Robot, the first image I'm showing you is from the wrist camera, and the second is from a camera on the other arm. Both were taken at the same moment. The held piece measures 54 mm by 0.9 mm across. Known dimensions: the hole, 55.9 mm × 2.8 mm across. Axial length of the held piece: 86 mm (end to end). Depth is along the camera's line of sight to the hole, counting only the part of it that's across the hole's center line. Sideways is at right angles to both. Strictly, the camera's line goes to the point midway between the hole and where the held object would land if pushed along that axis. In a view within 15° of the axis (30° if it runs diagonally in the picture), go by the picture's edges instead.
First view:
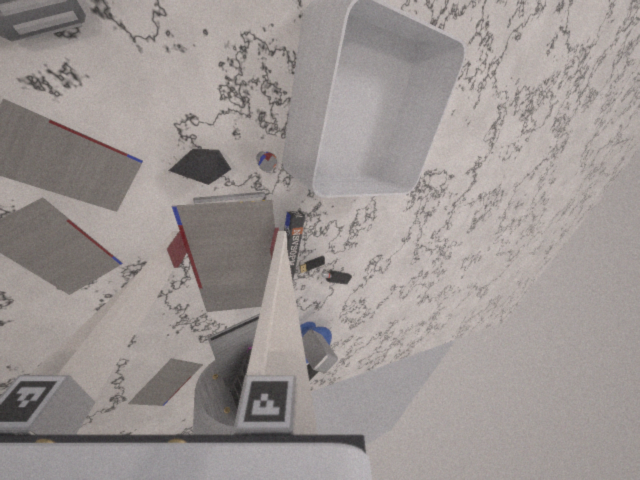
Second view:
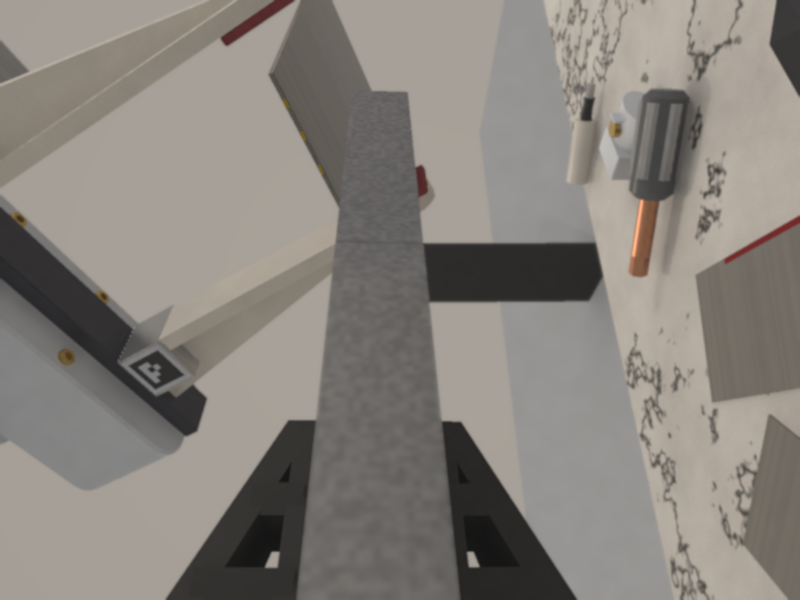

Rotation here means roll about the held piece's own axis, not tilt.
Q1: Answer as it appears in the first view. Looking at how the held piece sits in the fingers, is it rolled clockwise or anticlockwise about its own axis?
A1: Anticlockwise
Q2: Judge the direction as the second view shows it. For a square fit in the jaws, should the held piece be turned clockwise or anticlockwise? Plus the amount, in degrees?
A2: Anticlockwise, 8°
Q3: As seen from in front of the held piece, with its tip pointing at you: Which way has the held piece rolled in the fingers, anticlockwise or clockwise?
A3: Clockwise
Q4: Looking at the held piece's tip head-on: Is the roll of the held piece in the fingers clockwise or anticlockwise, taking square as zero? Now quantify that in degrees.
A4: Clockwise, 8°
